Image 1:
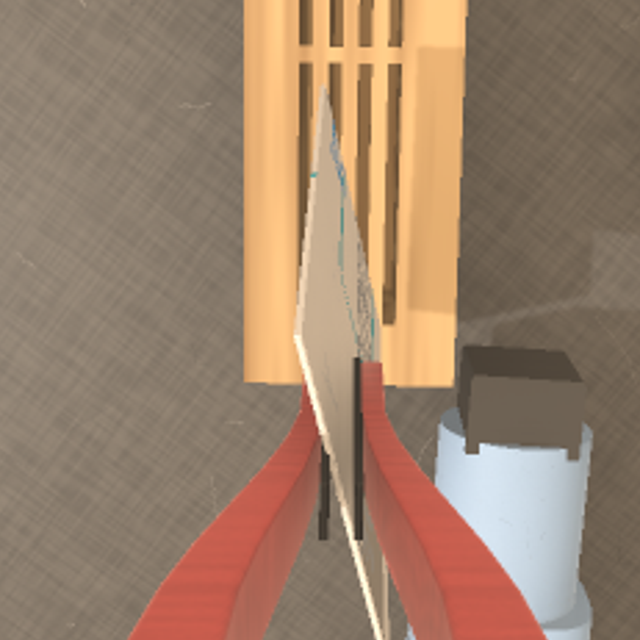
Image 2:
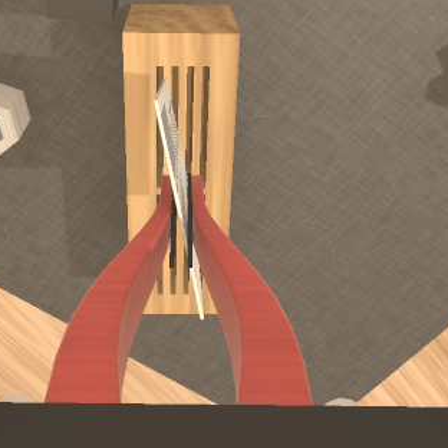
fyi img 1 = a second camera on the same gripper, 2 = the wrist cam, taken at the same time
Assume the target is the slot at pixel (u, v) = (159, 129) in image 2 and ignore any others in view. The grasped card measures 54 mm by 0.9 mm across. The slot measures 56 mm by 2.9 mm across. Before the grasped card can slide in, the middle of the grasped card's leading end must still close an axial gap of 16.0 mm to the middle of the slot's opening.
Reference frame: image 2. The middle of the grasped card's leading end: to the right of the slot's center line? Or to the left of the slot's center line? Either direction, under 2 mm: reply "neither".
right

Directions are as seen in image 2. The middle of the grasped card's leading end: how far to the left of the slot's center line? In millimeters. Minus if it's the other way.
-8

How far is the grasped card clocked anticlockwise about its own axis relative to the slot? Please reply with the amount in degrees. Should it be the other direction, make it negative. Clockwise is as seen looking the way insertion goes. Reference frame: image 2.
12

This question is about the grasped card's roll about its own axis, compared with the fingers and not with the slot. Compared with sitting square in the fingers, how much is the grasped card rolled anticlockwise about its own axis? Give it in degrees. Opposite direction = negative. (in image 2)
13

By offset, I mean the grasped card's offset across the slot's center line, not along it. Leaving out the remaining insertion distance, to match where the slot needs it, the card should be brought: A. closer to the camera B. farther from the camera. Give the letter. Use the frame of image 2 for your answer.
B

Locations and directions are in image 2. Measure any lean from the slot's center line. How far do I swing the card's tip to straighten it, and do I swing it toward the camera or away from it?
17°, toward the camera

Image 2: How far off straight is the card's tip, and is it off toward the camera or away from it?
17°, away from the camera

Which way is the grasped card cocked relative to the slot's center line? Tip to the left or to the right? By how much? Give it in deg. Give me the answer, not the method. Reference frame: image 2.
1° right
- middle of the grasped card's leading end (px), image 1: [352, 212]
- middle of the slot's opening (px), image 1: [391, 197]
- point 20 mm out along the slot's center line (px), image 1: [393, 212]
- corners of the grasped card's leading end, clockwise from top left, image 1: [322, 91], [326, 91], [379, 320], [375, 321]
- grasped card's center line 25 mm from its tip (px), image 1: [350, 274]
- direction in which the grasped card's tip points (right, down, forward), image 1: [0.01, -0.45, 0.89]
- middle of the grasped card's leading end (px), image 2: [179, 145]
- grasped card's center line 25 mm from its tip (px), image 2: [179, 159]
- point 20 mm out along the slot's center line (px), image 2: [158, 152]
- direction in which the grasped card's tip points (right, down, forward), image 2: [-0.01, -0.10, 0.99]
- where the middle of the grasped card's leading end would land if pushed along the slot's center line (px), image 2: [179, 128]
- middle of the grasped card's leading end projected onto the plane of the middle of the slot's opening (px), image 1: [353, 200]

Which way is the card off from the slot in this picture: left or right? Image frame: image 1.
left

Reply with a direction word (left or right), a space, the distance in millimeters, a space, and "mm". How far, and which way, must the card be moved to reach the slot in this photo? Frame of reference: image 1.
right 8 mm
